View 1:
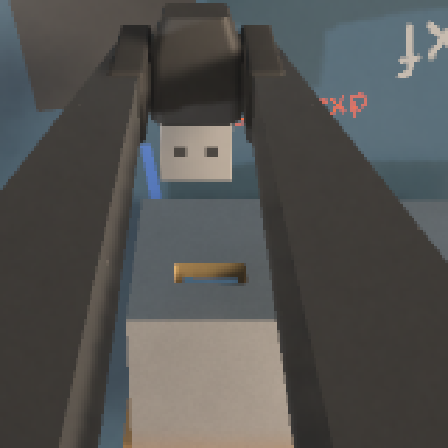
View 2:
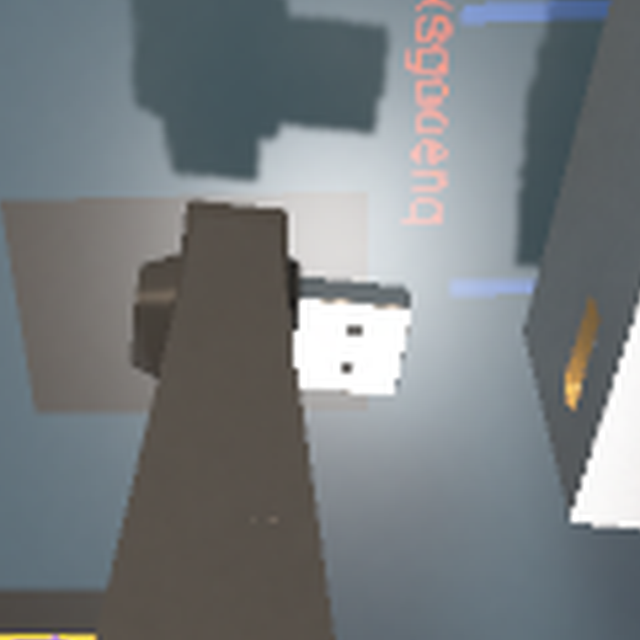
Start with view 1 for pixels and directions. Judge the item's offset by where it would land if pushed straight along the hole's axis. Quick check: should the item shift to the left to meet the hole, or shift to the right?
It should shift to the right.
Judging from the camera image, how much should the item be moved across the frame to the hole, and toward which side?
3 mm toward the right
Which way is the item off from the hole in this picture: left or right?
left
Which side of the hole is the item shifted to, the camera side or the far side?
The far side, 2 mm.
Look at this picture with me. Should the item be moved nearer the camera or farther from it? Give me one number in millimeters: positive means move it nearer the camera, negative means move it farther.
+2 mm
